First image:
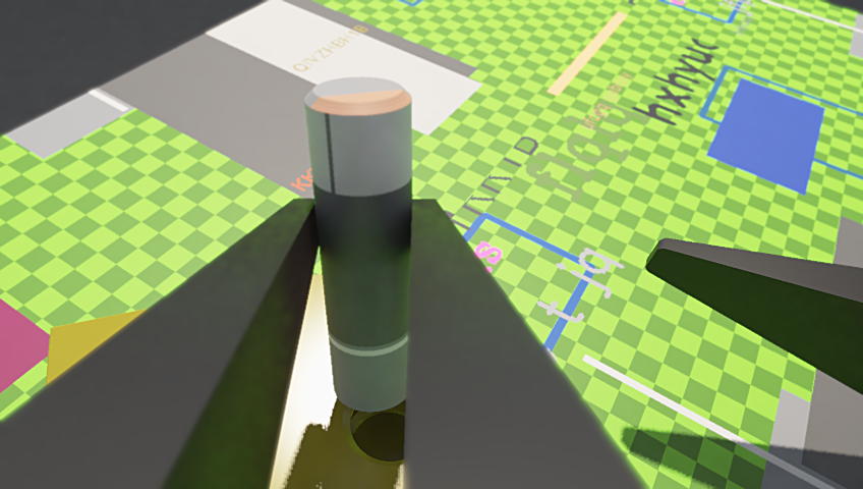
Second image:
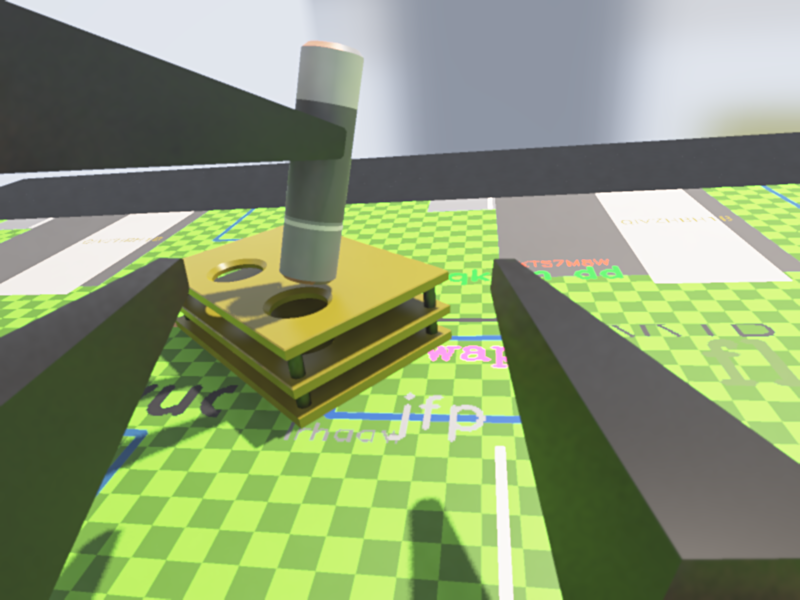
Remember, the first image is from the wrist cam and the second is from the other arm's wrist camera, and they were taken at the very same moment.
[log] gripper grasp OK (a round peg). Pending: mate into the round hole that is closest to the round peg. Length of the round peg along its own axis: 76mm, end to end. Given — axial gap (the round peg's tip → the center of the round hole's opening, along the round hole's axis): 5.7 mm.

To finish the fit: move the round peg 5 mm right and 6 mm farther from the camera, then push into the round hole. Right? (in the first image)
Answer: No. That move goes the wrong way. Swing the round peg's tail end 5° right and 17° closer to the camera, pivoting on its tip. Move the round peg 5 mm right and 6 mm closer to the camera. Then slide it straight in.
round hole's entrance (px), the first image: [390, 418]
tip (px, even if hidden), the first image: [373, 386]
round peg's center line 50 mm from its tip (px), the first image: [364, 212]
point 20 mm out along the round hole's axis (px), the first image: [394, 379]
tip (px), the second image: [307, 278]
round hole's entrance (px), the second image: [297, 301]
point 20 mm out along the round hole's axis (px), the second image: [287, 248]
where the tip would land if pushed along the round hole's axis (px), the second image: [310, 292]
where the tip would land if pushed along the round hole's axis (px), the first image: [373, 397]
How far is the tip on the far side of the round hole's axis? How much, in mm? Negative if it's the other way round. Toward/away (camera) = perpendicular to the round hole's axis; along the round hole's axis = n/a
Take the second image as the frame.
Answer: 6
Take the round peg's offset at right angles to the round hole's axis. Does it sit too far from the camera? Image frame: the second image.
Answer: Yes.
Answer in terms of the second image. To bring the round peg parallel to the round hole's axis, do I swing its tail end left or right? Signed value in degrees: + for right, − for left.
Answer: -16
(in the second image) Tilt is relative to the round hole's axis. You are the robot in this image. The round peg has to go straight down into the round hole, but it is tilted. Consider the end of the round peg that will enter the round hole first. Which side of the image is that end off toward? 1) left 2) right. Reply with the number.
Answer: 1
